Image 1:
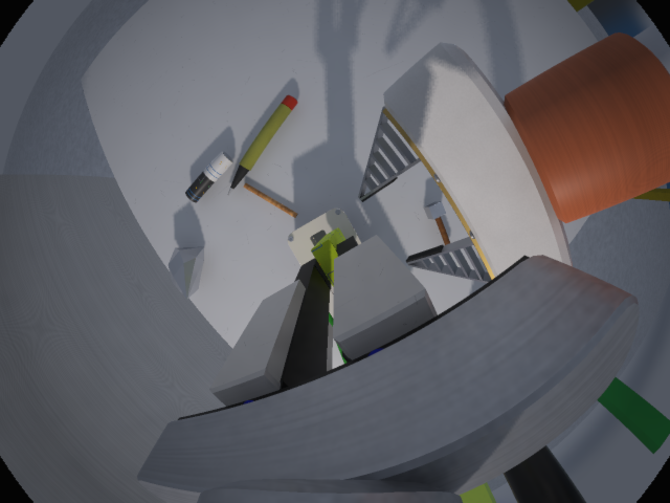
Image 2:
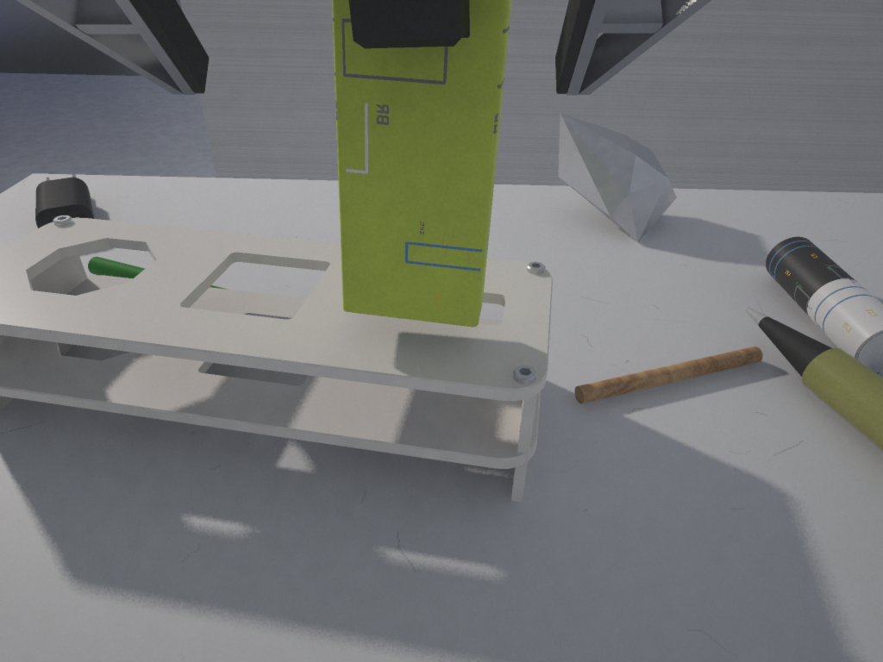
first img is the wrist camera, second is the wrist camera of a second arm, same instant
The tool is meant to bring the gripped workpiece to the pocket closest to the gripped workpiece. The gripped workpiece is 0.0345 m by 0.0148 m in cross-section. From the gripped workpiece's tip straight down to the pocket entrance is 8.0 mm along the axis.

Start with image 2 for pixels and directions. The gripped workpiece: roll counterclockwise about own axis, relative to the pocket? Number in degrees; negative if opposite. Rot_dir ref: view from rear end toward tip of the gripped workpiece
1
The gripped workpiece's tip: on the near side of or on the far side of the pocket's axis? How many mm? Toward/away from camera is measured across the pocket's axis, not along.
14 mm to the near side
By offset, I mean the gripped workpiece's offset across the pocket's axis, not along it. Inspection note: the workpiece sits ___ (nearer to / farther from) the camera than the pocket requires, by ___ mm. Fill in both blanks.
Nearer to, 14 mm
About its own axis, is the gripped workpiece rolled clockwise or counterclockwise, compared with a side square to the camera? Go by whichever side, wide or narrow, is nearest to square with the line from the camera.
clockwise
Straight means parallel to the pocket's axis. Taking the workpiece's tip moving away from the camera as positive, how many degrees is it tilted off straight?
-5°
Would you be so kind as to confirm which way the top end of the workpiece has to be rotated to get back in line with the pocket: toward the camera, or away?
Toward
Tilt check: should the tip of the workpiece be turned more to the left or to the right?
right
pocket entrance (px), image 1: (325, 249)
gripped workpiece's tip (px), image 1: (341, 246)
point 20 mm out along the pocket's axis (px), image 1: (324, 252)
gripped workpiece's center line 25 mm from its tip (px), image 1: (339, 251)
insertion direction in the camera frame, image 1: [0.01, -0.17, 0.98]
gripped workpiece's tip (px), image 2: (414, 306)
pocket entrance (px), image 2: (441, 302)
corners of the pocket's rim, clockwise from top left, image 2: (386, 282), (506, 294), (501, 326), (372, 311)
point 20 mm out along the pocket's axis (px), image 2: (442, 239)
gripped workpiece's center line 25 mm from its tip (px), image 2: (417, 213)
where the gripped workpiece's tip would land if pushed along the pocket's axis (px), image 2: (414, 331)
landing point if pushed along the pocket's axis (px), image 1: (341, 245)
